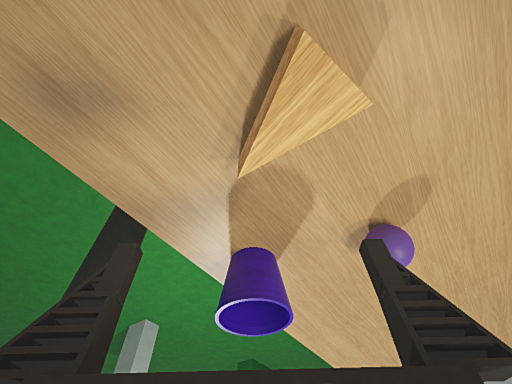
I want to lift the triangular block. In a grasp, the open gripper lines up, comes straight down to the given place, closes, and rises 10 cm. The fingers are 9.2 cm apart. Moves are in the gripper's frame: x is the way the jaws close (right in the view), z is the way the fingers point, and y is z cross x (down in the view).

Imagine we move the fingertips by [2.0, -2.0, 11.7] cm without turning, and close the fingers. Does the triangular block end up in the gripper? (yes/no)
no
